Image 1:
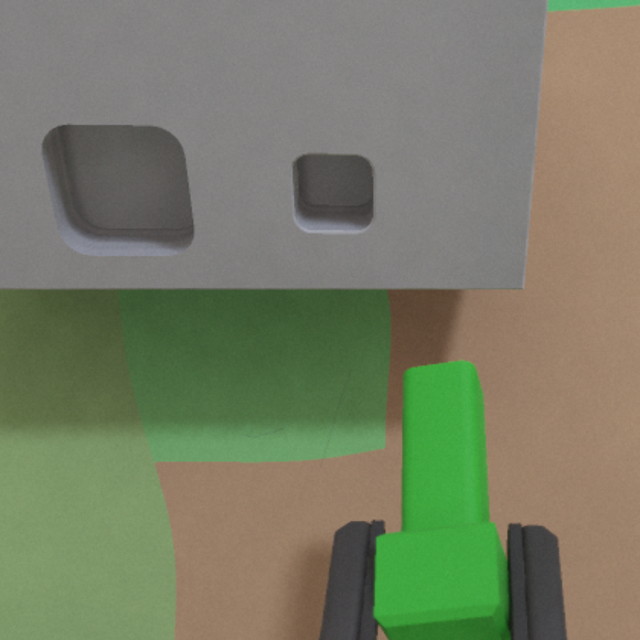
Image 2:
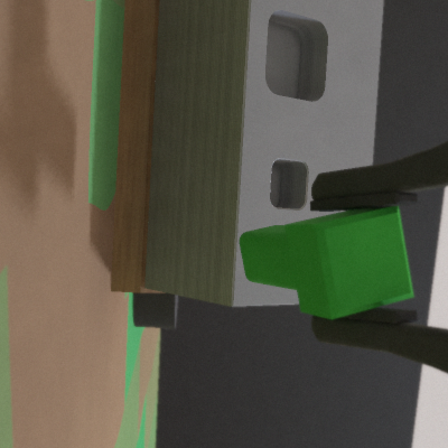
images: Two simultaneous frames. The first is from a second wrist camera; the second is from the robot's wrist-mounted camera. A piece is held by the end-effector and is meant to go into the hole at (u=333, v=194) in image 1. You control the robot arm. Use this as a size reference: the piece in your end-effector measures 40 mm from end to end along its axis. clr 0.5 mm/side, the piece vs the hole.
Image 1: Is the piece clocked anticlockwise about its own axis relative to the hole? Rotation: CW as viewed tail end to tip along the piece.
Yes

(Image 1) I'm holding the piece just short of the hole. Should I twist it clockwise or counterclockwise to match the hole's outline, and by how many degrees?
Clockwise, 14 degrees.

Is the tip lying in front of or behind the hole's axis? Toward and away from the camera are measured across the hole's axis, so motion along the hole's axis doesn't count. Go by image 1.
Behind

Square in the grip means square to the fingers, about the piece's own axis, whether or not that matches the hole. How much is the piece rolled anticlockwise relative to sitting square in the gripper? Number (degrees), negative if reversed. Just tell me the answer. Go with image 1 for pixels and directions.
+12

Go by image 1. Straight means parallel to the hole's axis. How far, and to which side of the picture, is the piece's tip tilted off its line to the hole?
2° to the right

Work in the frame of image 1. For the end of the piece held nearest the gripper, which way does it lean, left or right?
left

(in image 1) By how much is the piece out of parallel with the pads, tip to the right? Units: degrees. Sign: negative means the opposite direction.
-2

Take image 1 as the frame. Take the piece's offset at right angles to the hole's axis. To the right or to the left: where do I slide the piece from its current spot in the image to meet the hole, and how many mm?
To the left, 15 mm

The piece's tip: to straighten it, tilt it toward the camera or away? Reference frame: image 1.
Away, by 18°.
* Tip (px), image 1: (444, 387)
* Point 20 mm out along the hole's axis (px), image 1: (328, 254)
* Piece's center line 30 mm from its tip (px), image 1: (447, 570)
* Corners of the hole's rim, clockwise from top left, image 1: (291, 155), (372, 156), (373, 231), (295, 231)
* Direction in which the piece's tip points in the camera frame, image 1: [-0.02, -0.80, 0.60]
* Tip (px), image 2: (265, 253)
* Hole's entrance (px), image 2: (289, 184)
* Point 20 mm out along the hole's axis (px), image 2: (352, 184)
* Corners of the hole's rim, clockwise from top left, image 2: (273, 158), (308, 162), (305, 209), (270, 207)
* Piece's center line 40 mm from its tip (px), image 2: (368, 261)
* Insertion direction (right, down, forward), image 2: [-0.59, -0.08, 0.81]
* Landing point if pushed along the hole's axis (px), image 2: (213, 247)
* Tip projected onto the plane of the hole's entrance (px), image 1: (437, 326)
